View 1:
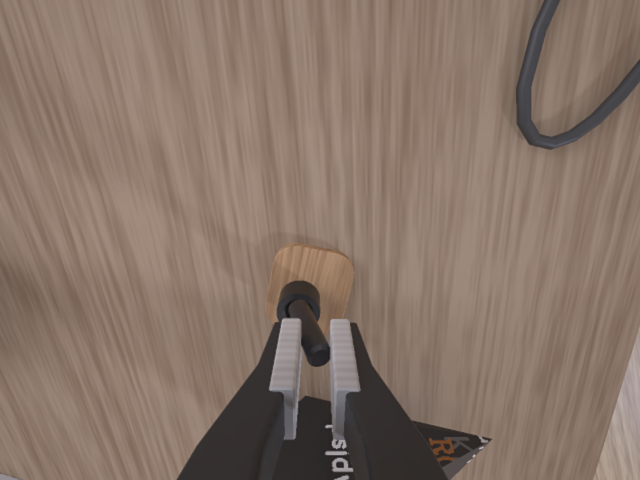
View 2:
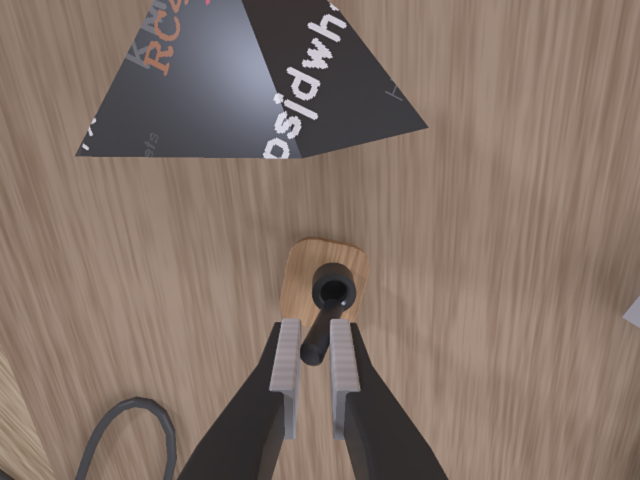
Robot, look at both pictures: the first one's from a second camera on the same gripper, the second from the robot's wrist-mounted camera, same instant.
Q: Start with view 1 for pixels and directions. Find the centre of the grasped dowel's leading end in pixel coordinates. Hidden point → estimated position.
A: x=298, y=307
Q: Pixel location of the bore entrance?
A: x=298, y=313
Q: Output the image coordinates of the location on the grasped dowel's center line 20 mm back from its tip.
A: x=311, y=337
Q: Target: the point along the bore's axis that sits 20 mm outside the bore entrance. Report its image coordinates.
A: x=294, y=344
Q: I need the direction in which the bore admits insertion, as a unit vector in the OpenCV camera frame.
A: [0.00, -0.34, 0.94]
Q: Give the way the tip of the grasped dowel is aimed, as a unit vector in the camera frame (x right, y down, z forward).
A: [-0.28, -0.31, 0.91]
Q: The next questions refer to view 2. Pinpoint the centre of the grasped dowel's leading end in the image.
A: x=333, y=306
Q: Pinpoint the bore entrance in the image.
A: x=334, y=293
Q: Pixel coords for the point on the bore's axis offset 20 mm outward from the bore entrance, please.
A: x=336, y=321
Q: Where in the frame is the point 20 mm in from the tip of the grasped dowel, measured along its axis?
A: x=319, y=336
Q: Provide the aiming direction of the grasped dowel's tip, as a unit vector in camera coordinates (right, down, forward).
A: [0.27, -0.31, 0.91]
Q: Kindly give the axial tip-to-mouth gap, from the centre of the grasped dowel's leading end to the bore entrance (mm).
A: 3
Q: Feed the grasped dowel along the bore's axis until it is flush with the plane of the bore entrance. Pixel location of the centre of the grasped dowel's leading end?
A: x=333, y=303
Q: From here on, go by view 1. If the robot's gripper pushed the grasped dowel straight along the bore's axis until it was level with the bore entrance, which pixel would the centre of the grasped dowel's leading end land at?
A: x=298, y=303
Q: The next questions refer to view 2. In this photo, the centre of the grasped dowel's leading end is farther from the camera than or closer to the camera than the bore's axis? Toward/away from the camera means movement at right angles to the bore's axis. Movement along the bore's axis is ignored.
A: Farther
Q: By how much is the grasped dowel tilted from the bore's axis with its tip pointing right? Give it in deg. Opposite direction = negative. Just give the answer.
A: 16
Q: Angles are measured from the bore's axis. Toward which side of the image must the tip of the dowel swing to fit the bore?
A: Left
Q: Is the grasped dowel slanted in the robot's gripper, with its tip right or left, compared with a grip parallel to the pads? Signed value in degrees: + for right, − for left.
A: 16
